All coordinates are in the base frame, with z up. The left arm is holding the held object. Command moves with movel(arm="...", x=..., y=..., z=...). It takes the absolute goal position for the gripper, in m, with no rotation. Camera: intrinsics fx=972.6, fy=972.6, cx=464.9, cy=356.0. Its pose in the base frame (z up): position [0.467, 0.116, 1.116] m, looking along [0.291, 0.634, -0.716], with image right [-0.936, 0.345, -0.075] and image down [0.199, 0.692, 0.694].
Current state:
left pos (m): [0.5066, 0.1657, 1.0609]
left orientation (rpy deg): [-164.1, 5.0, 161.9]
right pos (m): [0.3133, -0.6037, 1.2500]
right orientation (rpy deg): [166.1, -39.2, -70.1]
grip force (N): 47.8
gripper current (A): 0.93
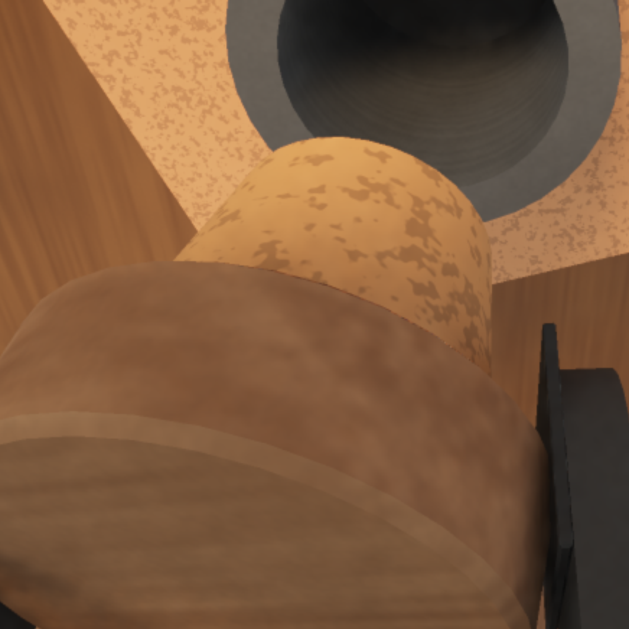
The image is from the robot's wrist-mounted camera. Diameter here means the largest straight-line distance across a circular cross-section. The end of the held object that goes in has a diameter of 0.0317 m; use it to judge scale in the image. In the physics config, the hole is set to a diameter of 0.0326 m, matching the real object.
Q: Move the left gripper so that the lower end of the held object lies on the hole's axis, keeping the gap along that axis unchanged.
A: movel(arm="left", x=0.5015, y=0.1612, z=1.0609)
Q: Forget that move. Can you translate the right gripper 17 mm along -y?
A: movel(arm="right", x=0.3133, y=-0.6207, z=1.2500)
